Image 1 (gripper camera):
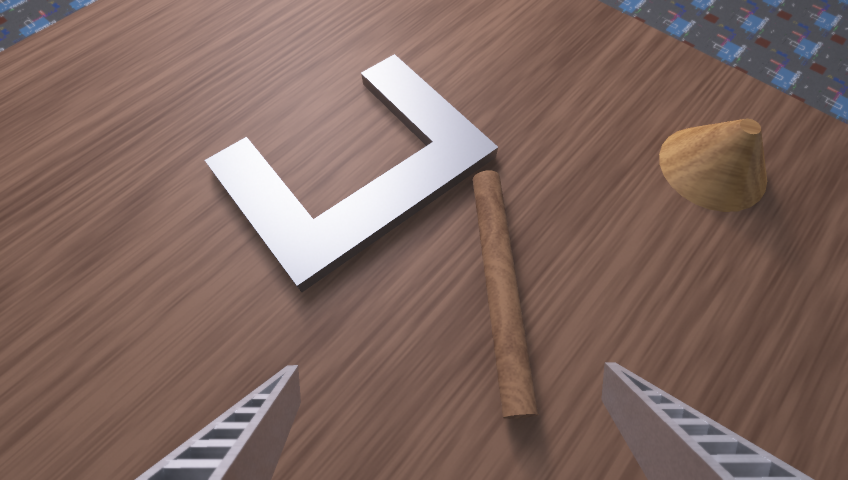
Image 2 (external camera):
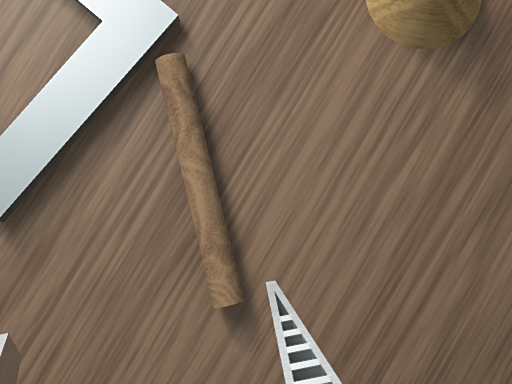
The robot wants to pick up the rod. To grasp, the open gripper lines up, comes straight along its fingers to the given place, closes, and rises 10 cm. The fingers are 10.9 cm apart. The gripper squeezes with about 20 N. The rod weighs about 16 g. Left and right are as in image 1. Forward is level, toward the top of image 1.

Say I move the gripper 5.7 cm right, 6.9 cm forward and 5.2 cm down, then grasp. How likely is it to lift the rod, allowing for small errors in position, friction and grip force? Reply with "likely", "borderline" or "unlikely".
likely

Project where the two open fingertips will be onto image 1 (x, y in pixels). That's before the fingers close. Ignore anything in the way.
(447, 266) and (653, 265)

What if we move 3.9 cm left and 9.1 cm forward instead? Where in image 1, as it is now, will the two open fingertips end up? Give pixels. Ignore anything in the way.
(237, 175) and (479, 173)

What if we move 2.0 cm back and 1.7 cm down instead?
(304, 448) and (596, 445)

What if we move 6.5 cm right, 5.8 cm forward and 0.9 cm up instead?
(475, 229) and (747, 227)

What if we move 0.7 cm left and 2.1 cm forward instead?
(289, 328) and (575, 326)
